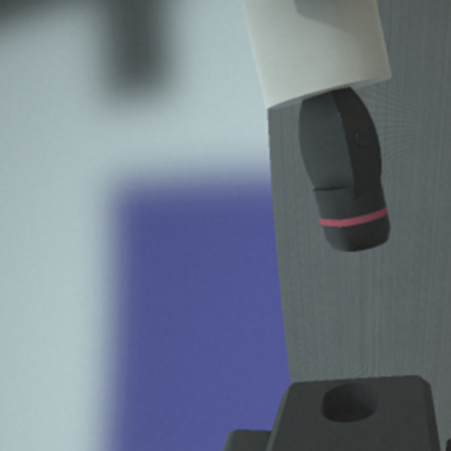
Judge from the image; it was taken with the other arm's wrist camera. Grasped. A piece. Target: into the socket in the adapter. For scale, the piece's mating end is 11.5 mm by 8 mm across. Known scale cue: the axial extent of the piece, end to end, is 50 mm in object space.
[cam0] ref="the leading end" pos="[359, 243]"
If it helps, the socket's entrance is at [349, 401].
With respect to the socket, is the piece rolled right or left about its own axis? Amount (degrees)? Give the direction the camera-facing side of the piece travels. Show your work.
Across its leading end, its midline runs from [339, 250] to [379, 236]
Matched to the socket, that would run from [337, 248] to [382, 238]
So it's rolled about 33° right
=> right, 33°
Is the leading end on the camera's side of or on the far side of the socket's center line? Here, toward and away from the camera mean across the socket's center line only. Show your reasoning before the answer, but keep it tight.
Leading end at [359, 243], socket at [349, 401]
Gap along the axis ≈ 27.6 mm
Pushed straight in, it lands at [371, 405]
Its miss has a component of 5.6 px towards the camera
Scale that way ≈ 3.0 px/mm
Offset = 5.6 / 3.0 = 1.9 mm
=> camera's side
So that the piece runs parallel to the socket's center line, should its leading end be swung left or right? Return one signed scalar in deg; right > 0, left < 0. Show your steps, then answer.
Leading end at [359, 243]
30 mm back along its center line: [314, 43]
If it were straight, that would be at [349, 38]
The difference has a component of 35.2 px left
At about 7.51 px/mm, that's 35.2 / 7.51 = 4.7 mm
Its tail end leans asin(4.7 / 30) = 9° that way, so its leading end points right
=> -9
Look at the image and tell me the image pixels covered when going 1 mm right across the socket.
5.9
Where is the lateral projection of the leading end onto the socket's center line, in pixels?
[334, 242]
